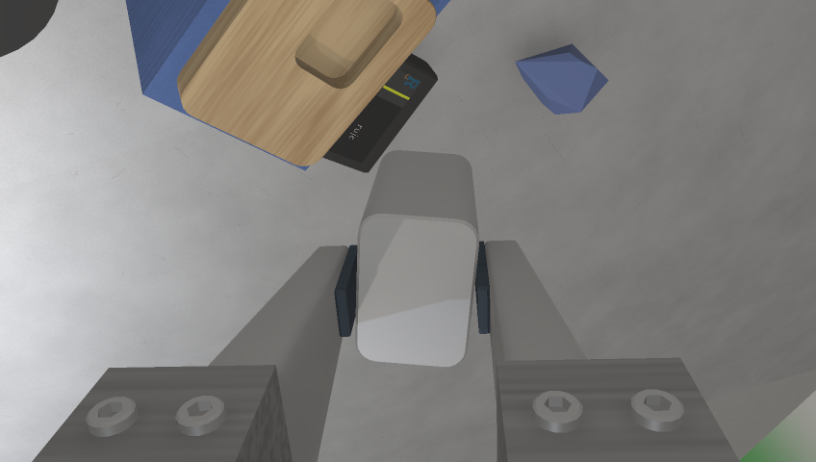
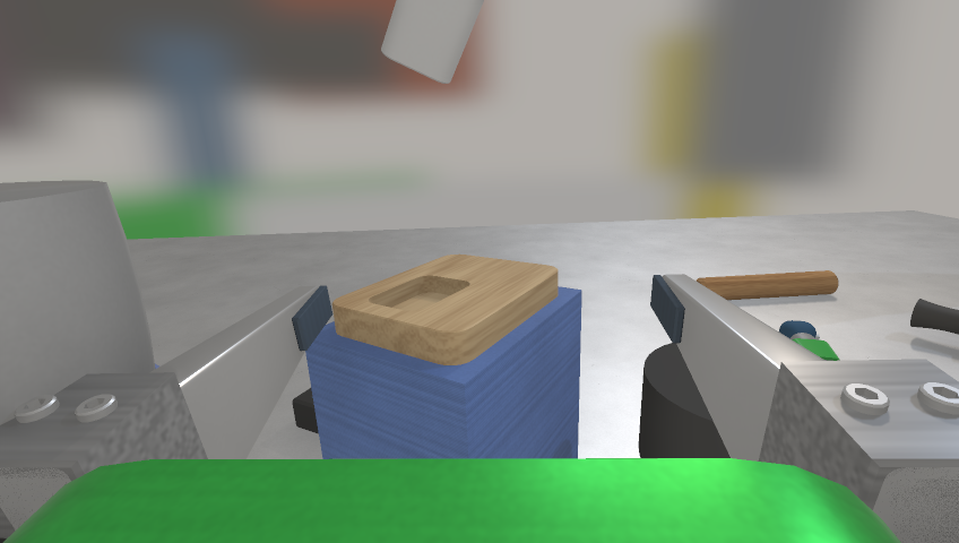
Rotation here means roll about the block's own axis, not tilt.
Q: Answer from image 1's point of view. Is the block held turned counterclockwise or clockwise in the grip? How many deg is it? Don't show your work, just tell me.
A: clockwise, 7°
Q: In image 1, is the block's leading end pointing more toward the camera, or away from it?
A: away
